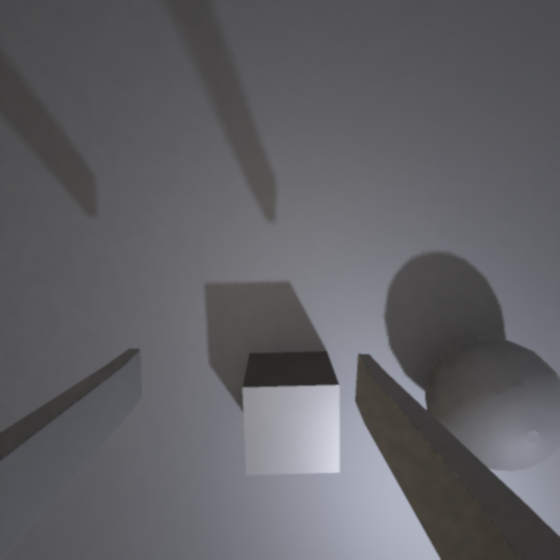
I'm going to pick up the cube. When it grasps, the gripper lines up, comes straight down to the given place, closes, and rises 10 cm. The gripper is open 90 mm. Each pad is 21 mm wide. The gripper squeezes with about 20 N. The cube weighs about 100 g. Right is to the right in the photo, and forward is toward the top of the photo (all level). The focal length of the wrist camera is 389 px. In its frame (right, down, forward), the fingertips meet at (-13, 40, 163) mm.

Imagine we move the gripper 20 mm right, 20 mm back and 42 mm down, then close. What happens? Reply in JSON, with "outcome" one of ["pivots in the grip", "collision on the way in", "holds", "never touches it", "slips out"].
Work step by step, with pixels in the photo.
Open fingertips: (208, 376) and (377, 379)
Their height above the table: 35 mm
Way in: clear.
The fingers overlap it by 13 mm from their tips.
Width at the pads: 48 mm
Once gripped, the pads press on it head-on.
Weight: about 100 g
Center of mass: (290, 407), 21 mm horizontally from the middle of where it's gripped
The pads can hold that.
Answer: {"outcome": "holds"}

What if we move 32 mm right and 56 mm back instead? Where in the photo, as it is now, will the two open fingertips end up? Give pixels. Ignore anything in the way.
(221, 493) and (423, 497)
